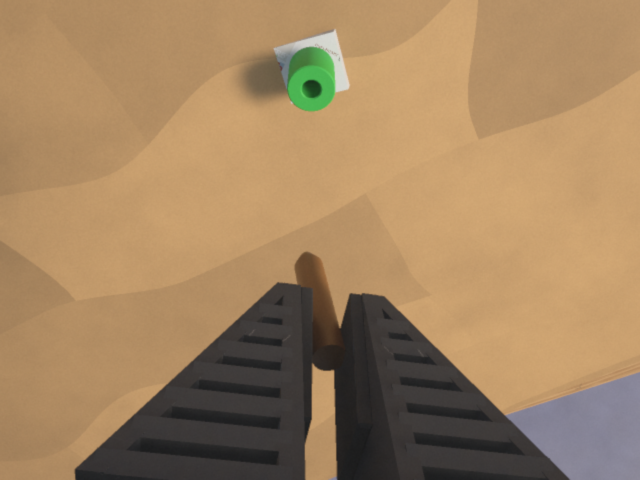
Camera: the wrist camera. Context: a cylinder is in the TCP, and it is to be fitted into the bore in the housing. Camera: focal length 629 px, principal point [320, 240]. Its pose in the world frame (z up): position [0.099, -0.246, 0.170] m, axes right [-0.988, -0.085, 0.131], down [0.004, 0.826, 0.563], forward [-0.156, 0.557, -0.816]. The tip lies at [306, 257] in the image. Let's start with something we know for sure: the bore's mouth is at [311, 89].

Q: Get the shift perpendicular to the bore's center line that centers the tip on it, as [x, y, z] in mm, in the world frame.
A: [-0.3, -0.7, 0.1]
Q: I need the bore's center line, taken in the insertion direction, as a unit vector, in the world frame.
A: [-0.12, -0.05, -0.99]
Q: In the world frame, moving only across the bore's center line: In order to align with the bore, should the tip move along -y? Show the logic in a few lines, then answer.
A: Move right ≈ 0.4 mm, along [-0.99, -0.06, 0.13]
Move to the far side ≈ -0.7 mm, along [-0.06, 1.00, -0.04]
y: 0.4 × -0.06 + -0.7 × 1.0 = -0.7 mm
=> yes
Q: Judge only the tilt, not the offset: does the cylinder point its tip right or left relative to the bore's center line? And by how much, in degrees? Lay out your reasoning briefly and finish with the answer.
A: Tip at [306, 257]
30 mm back along its center line: [328, 351]
If it were straight, that would be at [304, 362]
The difference has a component of 23.5 px right
At about 5.69 px/mm, that's 23.5 / 5.69 = 4.1 mm
Its back end leans asin(4.1 / 30) = 8° that way, so its tip points left
=> left, 8 degrees
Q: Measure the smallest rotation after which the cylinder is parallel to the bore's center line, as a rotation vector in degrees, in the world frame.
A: [-5, 8, 0]
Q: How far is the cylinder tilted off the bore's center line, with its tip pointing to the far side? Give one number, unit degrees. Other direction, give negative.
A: 5
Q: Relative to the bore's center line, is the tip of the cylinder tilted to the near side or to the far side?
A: far side
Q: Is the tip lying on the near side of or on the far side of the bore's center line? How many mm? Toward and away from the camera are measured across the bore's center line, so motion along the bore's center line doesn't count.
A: far side, 0.7 mm
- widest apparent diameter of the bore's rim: 19 px
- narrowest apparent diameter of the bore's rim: 18 px
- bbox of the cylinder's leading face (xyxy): [300, 251, 312, 262]
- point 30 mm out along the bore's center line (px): [310, 131]
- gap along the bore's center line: 87.3 mm
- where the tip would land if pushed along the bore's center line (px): [310, 91]
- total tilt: 9 degrees
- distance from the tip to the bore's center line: 0.8 mm
